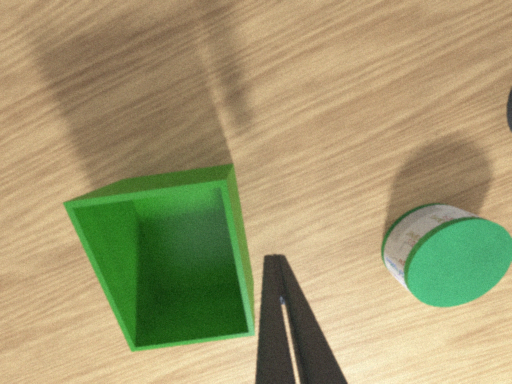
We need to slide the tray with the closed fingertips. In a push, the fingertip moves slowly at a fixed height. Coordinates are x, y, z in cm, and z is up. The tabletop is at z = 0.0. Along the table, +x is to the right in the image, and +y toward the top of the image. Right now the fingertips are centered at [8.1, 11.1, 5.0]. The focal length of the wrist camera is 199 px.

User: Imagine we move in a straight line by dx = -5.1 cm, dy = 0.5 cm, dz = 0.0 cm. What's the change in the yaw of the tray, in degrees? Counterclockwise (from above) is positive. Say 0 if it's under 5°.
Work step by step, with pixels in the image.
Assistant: The push goes from [274, 257] to [197, 252].
In the image, it goes mostly left.
The center of mass is at [187, 248]. Projected to the push's height, it's at [175, 271].
The push's line passes above the center of mass.
Pushing left, above the center of mass, turns it counterclockwise.
Answer: 13
